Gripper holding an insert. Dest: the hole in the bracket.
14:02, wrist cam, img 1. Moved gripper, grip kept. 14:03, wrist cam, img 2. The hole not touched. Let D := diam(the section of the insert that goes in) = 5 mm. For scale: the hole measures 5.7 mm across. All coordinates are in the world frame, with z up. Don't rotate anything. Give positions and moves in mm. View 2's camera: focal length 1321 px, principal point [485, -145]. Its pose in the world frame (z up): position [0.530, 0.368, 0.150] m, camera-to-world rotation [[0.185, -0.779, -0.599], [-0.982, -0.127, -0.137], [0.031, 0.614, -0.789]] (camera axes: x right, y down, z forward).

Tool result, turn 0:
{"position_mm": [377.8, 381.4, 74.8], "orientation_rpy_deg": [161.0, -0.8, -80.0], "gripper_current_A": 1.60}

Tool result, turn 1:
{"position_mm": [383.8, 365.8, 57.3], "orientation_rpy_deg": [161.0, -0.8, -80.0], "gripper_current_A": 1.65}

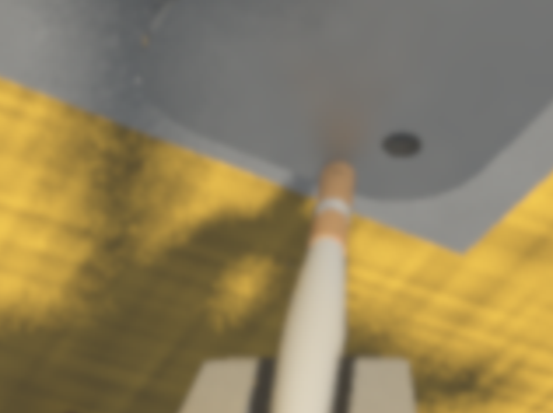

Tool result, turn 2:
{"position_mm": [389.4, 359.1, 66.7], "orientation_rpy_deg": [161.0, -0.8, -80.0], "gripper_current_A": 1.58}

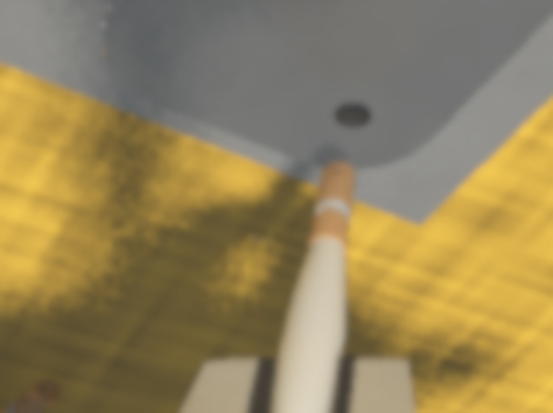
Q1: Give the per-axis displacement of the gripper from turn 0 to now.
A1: [11.6, -22.3, -8.1]

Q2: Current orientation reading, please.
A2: [161.0, -0.8, -80.0]
